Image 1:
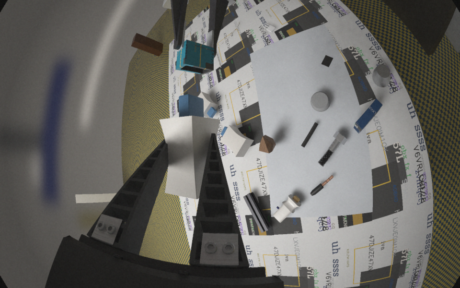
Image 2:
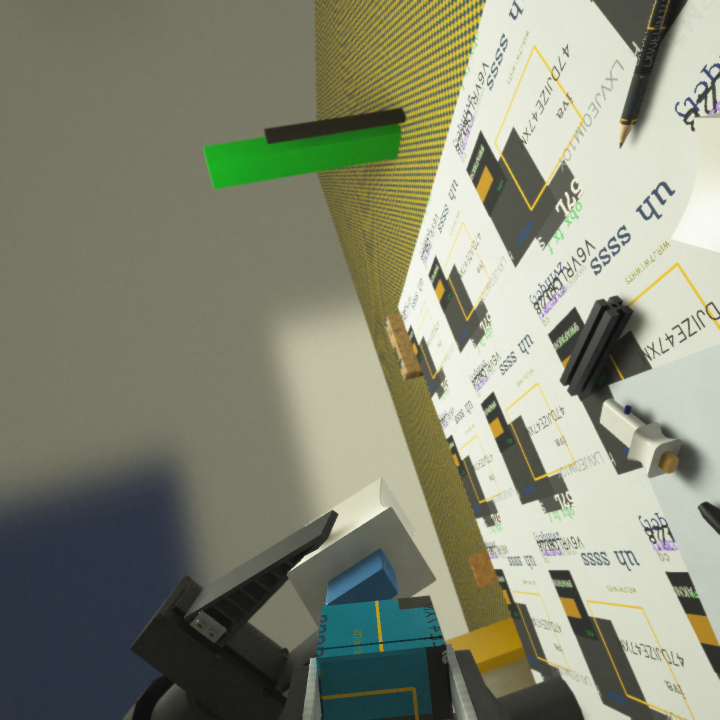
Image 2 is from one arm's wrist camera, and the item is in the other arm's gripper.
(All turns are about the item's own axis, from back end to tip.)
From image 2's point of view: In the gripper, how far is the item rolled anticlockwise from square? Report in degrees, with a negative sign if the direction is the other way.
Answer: -21
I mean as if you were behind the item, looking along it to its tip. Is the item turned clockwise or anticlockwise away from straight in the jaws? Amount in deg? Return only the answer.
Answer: Anticlockwise, 21°
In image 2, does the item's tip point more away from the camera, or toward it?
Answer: Toward
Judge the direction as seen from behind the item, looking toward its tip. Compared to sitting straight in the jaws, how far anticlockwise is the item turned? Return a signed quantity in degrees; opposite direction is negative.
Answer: 21
